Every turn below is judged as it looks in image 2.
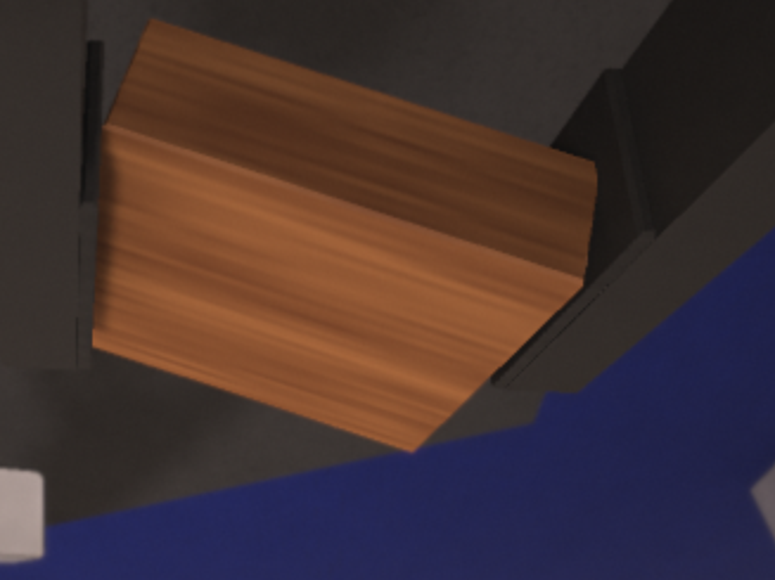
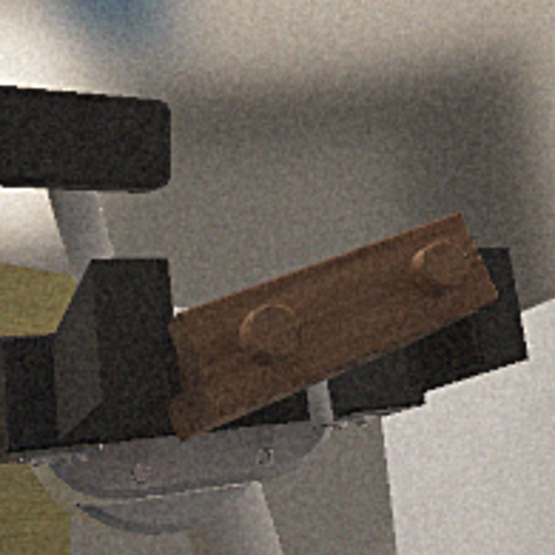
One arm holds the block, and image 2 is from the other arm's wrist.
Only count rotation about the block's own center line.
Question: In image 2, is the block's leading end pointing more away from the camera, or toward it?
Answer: Toward
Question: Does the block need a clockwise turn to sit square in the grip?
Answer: Yes
